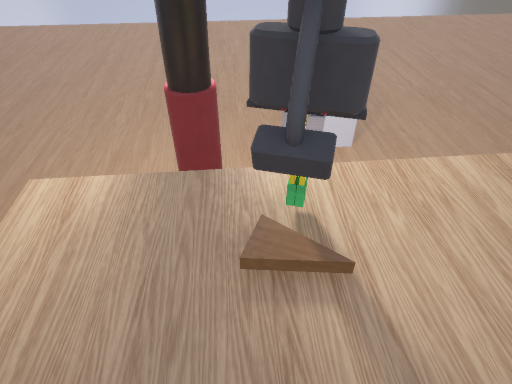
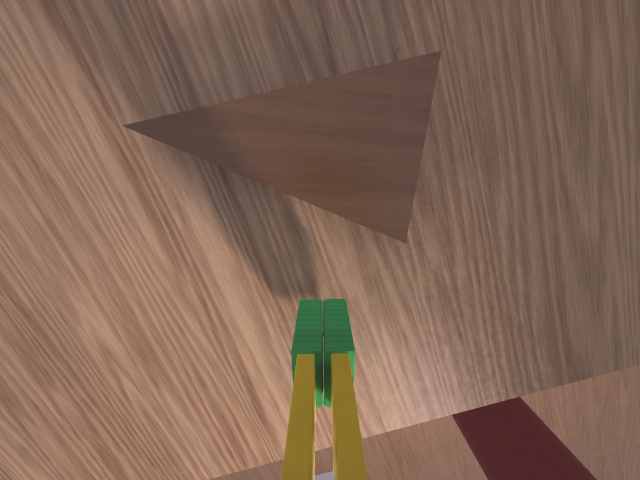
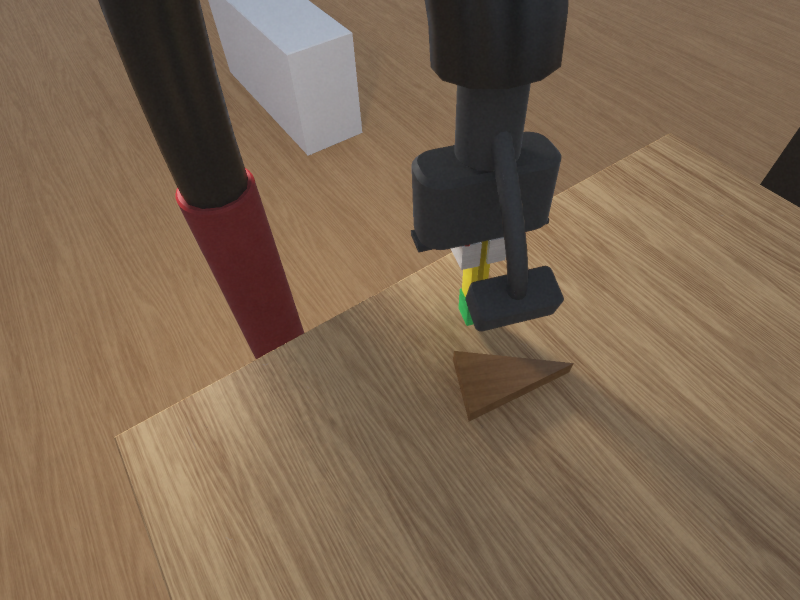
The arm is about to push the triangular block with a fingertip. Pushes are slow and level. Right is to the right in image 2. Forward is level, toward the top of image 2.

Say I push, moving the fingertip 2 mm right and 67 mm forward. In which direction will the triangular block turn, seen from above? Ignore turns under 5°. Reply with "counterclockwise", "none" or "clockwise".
counterclockwise

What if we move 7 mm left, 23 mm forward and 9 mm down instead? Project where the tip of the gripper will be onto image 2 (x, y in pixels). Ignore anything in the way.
(306, 263)

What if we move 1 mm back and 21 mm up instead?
(323, 360)

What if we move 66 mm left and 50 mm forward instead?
(143, 201)

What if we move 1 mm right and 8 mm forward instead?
(325, 305)
